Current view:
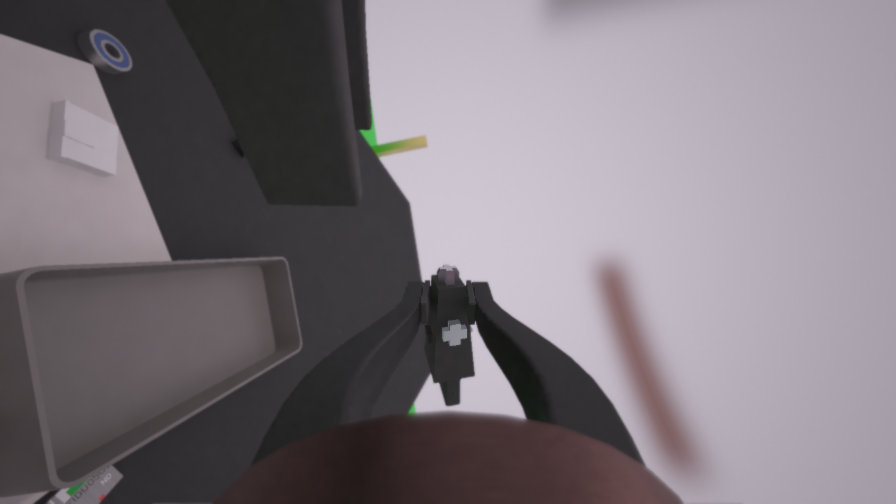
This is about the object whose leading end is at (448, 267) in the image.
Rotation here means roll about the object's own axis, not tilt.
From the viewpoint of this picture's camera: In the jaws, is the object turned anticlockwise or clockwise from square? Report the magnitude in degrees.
14° anticlockwise

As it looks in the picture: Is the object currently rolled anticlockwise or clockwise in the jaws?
Anticlockwise

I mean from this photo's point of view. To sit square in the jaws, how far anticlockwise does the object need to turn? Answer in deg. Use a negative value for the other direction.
-14

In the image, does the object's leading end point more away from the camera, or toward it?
Toward
